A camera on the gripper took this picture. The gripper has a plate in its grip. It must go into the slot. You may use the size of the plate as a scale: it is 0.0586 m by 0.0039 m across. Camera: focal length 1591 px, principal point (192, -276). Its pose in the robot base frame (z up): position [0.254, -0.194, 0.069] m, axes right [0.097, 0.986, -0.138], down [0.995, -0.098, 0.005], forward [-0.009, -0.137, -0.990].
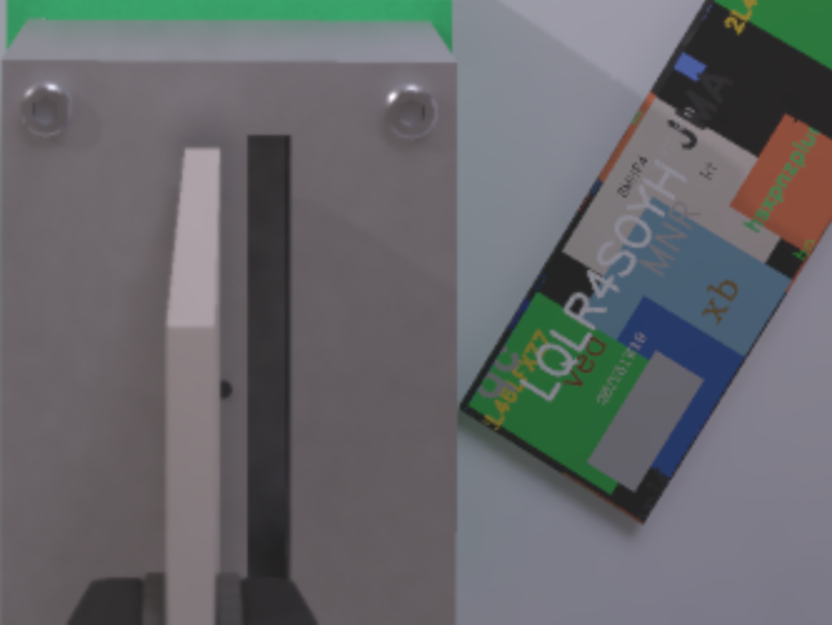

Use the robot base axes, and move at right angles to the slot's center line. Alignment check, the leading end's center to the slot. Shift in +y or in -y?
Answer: +y
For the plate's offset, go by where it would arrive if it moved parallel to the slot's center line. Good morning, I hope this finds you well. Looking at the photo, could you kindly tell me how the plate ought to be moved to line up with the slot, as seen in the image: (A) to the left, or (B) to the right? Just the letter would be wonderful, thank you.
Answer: B
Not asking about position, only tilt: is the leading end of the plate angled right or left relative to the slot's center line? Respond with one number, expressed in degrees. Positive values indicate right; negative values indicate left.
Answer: 0
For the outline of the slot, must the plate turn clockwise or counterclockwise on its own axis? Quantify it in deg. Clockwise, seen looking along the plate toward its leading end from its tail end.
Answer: 0°
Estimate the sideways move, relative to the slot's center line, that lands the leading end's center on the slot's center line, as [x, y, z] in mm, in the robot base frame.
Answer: [1.1, 7.6, -0.9]
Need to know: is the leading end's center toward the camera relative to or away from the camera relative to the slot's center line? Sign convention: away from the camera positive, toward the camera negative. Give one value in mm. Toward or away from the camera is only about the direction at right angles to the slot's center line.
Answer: -0.4
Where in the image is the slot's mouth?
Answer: (269, 389)
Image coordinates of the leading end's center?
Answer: (202, 404)
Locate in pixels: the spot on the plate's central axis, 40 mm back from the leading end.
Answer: (194, 597)
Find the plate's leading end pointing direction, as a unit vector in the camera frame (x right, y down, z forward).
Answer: [0.02, 0.00, 1.00]
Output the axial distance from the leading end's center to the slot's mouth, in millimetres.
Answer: 5.0 mm
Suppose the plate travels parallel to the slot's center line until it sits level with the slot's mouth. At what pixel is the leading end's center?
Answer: (203, 385)
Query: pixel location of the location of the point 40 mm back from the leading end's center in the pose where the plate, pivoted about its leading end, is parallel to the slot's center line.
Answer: (194, 597)
